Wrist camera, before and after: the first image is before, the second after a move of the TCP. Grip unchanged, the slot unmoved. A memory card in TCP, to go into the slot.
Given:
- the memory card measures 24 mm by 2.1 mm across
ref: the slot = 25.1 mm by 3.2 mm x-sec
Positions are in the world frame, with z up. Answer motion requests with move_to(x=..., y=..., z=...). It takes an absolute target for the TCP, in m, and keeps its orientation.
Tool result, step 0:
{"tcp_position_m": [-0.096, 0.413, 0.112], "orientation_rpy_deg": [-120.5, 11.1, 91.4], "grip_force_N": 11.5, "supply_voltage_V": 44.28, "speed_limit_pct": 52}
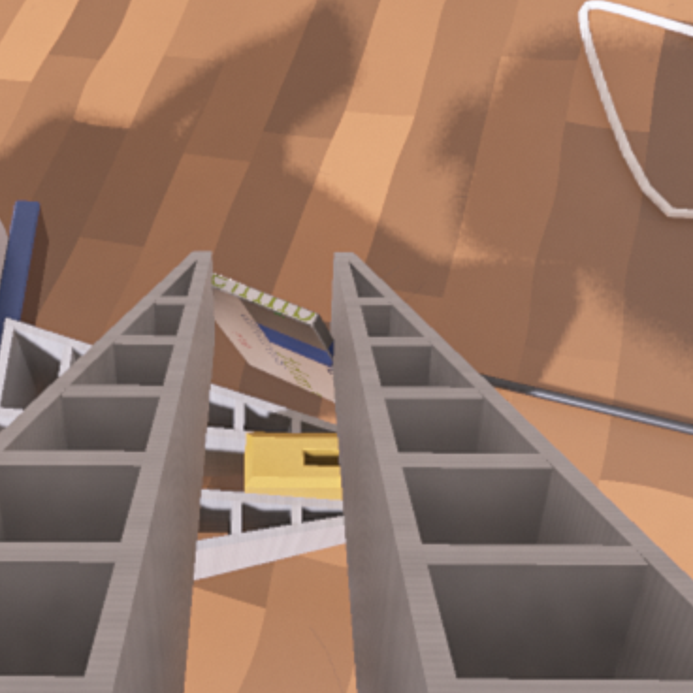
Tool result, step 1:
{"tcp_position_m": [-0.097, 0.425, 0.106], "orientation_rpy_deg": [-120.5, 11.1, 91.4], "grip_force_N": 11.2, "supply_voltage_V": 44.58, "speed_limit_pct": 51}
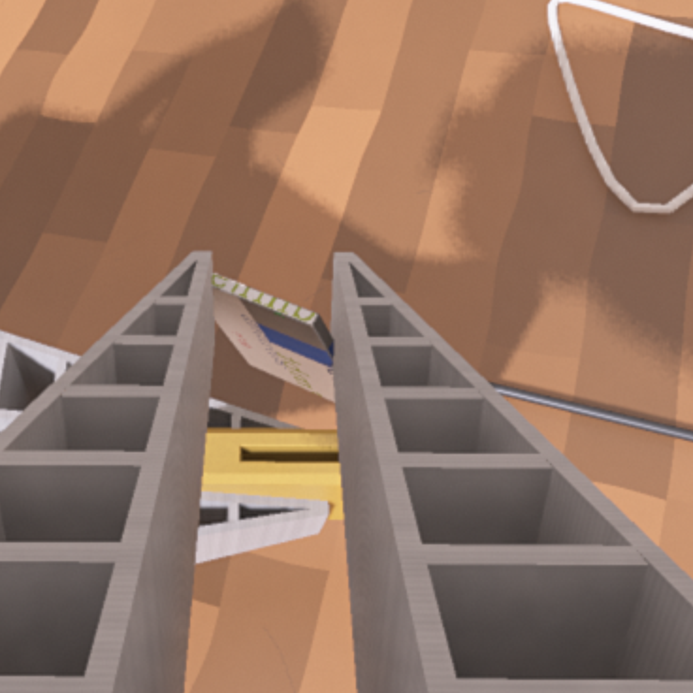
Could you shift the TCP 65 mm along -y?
move_to(x=-0.097, y=0.360, z=0.106)

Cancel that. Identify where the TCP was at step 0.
[-0.096, 0.413, 0.112]
